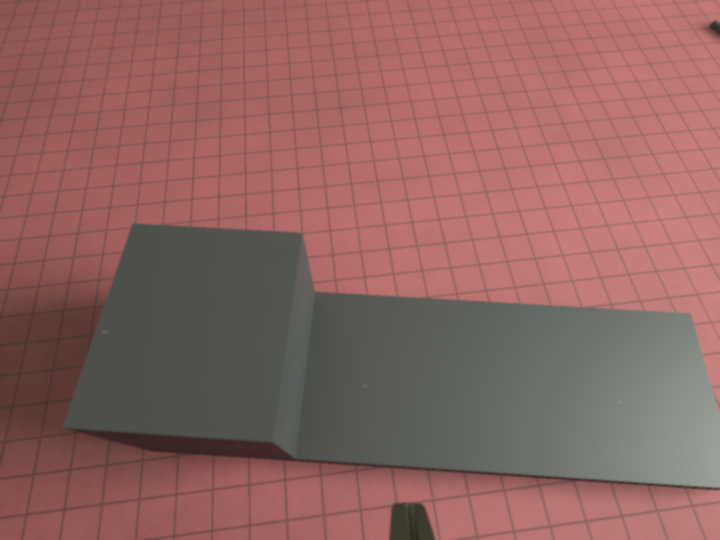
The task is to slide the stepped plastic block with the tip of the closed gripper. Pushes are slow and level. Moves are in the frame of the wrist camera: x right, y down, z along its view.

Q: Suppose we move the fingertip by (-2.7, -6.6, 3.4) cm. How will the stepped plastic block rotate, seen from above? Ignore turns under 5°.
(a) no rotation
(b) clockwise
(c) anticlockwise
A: a

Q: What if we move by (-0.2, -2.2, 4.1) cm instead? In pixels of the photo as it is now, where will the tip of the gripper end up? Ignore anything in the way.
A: (385, 364)

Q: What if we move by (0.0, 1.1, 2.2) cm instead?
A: (398, 509)
